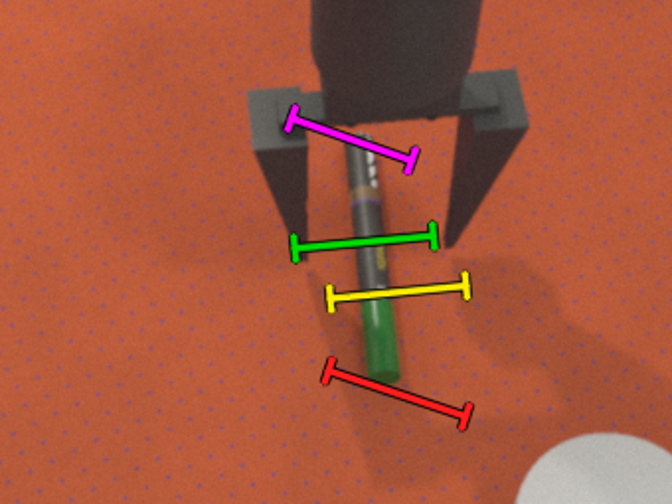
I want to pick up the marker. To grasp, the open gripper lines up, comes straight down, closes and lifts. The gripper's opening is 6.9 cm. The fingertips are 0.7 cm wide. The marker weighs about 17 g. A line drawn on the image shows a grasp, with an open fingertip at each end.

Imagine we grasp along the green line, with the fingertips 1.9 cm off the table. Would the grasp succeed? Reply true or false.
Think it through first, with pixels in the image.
Open fingertips: [294, 248] and [433, 235]
Way in: clear.
Between the pads: nothing. They close 0.3 cm short of it.
Answer: false
